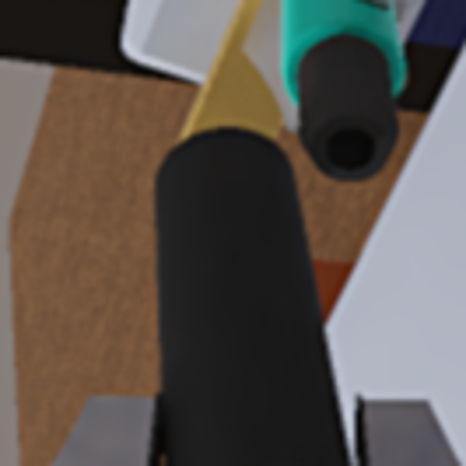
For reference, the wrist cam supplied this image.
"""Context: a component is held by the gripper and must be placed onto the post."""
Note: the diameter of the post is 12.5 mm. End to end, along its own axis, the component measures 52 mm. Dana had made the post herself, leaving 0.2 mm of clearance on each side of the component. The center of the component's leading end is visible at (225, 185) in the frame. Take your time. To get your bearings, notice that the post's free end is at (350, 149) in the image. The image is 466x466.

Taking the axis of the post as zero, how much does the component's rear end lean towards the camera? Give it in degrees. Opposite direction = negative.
0
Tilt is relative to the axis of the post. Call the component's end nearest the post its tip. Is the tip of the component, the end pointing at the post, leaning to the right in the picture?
No
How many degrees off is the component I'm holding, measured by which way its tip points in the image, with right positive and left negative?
-6°
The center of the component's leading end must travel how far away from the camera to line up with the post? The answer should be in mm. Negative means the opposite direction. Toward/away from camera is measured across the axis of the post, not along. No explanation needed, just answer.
-3
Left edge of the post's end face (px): (310, 150)
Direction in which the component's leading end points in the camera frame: [-0.10, -0.44, 0.89]
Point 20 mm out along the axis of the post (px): (360, 253)
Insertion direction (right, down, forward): [0.00, -0.44, 0.90]
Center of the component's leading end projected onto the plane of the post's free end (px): (225, 170)
